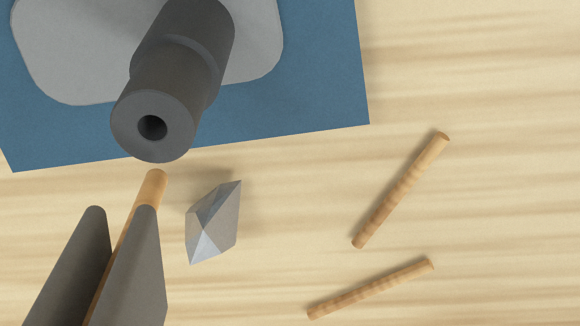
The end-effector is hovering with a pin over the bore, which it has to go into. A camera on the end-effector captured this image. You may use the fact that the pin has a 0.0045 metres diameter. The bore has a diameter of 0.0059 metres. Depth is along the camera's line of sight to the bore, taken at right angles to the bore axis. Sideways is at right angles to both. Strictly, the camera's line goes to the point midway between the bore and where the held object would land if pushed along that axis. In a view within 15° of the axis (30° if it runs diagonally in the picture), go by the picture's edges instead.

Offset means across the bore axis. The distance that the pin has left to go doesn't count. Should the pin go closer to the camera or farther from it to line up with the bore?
Closer

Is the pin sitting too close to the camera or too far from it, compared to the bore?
Too far

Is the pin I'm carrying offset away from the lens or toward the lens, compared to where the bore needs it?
It's offset away from the lens.

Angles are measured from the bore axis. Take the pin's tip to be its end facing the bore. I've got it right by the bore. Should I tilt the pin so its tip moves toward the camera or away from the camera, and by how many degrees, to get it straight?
Tip toward the camera, 8°

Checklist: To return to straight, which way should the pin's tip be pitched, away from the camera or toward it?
The tip should be pitched 8° toward the camera.

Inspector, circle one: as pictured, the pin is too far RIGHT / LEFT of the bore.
Right

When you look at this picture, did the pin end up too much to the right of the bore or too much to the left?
right
